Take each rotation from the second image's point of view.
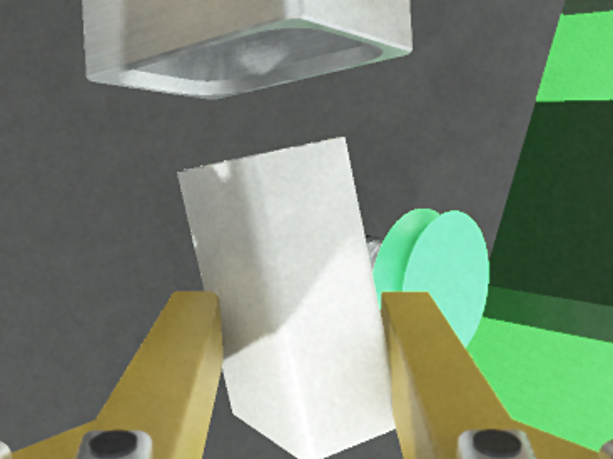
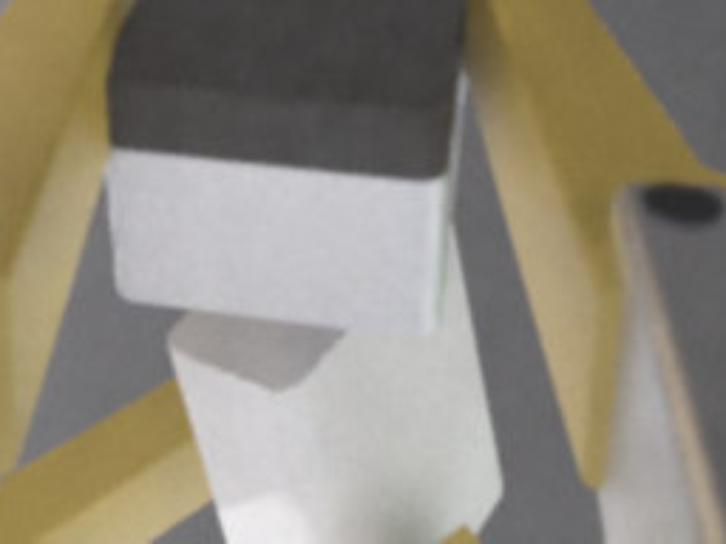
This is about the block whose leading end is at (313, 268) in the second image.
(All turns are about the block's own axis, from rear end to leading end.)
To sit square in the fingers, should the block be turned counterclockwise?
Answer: no
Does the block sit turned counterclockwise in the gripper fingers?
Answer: yes
